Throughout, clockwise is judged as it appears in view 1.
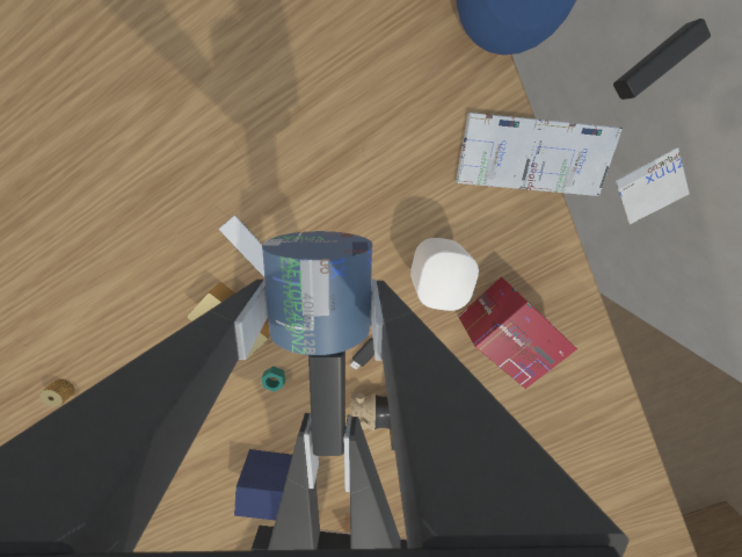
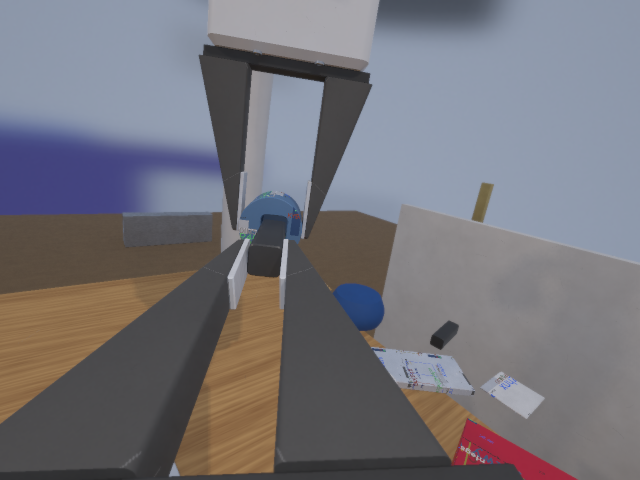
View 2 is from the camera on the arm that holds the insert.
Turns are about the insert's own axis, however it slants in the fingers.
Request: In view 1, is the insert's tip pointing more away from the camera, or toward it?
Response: toward
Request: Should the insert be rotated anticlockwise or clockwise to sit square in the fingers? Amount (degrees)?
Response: clockwise, 6.3 degrees
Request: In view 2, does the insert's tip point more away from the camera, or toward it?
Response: away
